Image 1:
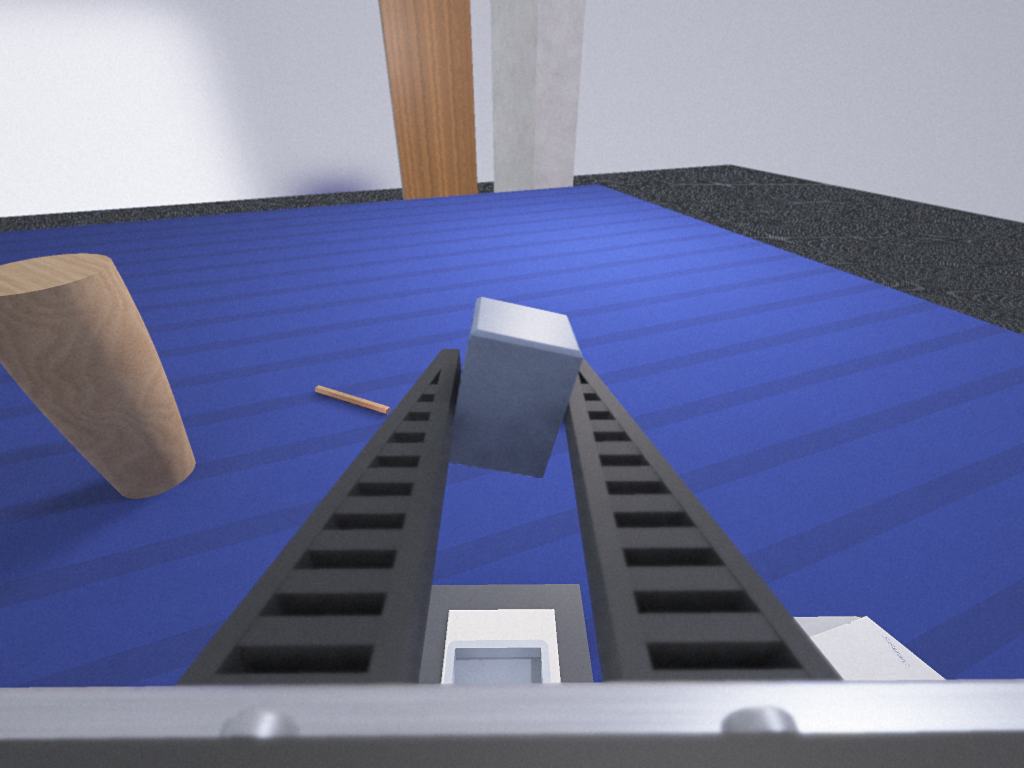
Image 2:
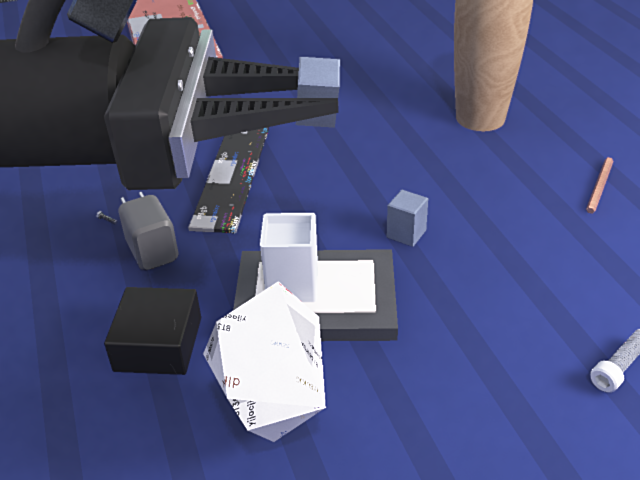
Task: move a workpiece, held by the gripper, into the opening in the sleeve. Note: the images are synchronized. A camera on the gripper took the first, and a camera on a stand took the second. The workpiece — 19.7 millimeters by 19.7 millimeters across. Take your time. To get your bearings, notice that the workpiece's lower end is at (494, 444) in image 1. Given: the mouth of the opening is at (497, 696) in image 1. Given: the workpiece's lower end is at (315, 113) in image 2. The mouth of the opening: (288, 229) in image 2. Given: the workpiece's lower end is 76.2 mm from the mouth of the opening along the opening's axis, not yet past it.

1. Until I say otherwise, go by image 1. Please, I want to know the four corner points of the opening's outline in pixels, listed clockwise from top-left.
(454, 648), (540, 647), (547, 753), (445, 754)

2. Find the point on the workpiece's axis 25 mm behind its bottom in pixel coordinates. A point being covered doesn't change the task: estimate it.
(521, 339)

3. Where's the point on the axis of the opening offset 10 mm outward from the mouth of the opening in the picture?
(496, 679)

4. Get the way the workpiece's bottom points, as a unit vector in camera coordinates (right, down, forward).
[-0.23, 0.86, 0.46]

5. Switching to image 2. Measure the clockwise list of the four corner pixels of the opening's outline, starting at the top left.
(267, 215), (311, 215), (310, 243), (264, 244)

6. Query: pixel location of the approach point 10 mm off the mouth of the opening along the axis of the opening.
(287, 215)

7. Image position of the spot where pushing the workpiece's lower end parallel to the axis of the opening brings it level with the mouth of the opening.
(320, 229)

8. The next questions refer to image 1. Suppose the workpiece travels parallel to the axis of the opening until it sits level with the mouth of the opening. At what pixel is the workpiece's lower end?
(499, 629)

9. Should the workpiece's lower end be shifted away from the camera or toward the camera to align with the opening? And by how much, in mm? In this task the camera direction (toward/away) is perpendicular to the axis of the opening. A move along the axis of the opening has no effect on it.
Toward, 18 mm

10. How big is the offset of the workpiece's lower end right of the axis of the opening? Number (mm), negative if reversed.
+1

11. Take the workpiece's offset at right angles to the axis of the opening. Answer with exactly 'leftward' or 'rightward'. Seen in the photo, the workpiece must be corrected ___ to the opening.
leftward

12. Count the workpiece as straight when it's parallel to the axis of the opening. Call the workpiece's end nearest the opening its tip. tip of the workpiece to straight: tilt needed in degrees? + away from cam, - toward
+5°

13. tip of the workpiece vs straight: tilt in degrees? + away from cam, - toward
-5°

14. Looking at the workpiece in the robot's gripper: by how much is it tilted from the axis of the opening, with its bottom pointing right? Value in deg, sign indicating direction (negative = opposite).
-13

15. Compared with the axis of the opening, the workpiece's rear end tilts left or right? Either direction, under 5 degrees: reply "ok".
Right
